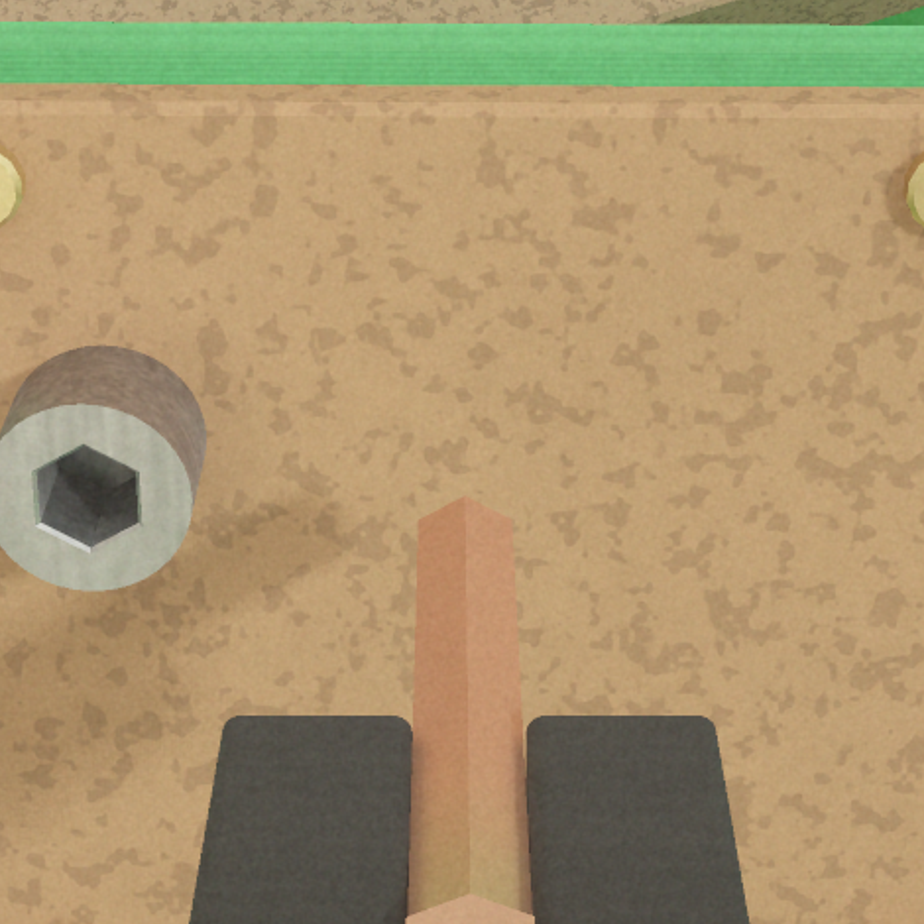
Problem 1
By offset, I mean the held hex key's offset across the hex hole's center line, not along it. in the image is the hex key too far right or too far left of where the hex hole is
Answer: too far right
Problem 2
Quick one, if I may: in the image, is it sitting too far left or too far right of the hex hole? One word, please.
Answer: right
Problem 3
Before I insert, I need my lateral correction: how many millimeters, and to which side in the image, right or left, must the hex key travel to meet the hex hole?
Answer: 25.2 mm, left
